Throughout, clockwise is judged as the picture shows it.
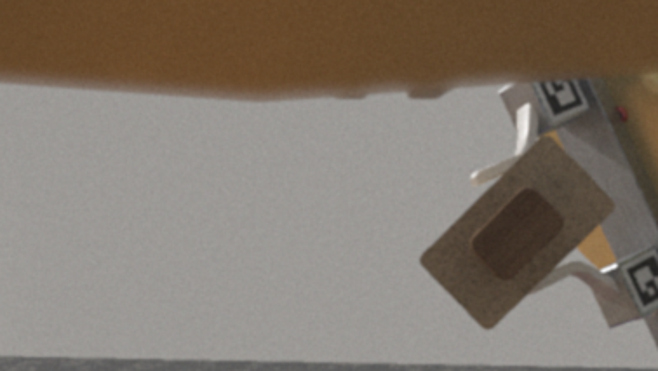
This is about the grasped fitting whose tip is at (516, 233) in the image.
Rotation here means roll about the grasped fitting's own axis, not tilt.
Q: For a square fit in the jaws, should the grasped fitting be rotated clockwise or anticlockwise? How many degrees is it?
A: Clockwise, 19°
